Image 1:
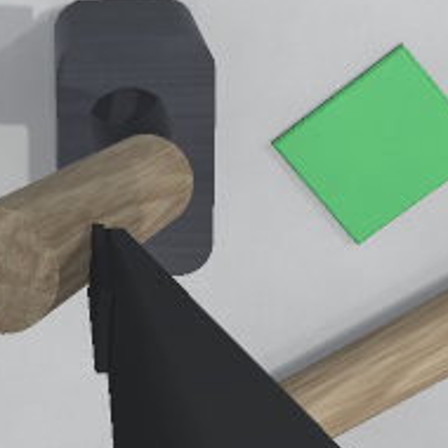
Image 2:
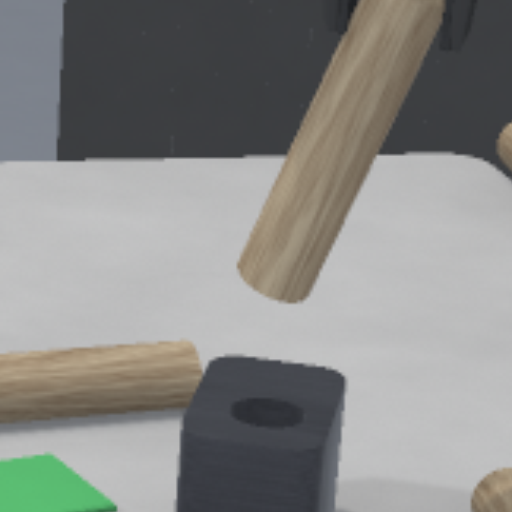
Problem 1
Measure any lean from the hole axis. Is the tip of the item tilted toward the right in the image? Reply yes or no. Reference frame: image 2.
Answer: no
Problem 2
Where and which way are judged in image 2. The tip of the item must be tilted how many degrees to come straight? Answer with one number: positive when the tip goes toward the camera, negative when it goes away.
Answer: +13°
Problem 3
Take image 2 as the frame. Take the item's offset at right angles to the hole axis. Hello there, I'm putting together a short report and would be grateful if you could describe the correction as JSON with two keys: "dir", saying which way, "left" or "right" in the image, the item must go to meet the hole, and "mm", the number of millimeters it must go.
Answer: {"dir": "right", "mm": 1}
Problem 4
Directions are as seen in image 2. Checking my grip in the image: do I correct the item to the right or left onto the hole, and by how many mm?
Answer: Right, 1 mm
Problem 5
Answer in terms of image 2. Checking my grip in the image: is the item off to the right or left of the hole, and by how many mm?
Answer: Left, 1 mm
